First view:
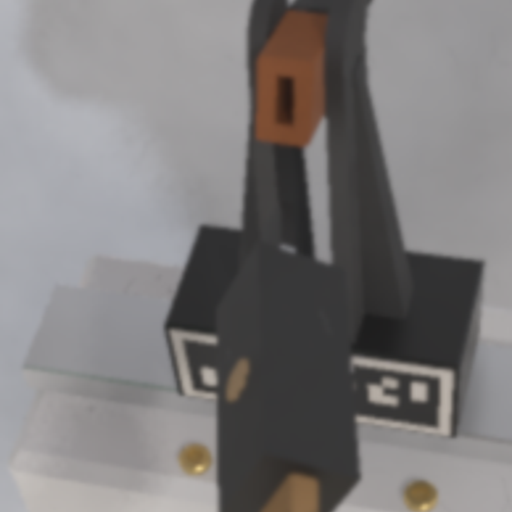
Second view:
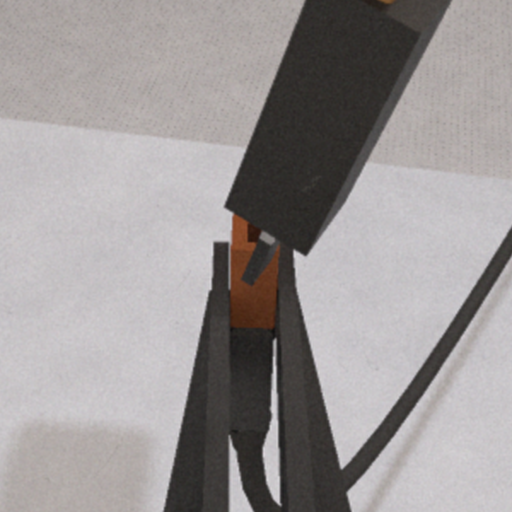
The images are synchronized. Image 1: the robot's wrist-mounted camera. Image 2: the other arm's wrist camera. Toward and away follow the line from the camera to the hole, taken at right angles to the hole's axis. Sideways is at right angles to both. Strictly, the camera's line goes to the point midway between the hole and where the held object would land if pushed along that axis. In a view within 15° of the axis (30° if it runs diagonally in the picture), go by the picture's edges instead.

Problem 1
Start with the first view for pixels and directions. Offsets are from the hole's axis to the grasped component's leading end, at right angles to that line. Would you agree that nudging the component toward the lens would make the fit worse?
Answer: No

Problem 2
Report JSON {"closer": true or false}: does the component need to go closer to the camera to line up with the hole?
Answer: {"closer": true}

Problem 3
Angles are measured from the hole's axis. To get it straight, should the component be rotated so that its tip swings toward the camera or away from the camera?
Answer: Away from the camera

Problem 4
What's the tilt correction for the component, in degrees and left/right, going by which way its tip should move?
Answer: 19° right

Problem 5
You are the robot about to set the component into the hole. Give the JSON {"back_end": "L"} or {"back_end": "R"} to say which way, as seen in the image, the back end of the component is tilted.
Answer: {"back_end": "R"}

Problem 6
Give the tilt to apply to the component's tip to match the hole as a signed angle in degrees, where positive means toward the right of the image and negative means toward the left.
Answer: +19°

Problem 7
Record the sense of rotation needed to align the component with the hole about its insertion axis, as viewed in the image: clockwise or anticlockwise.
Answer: anticlockwise
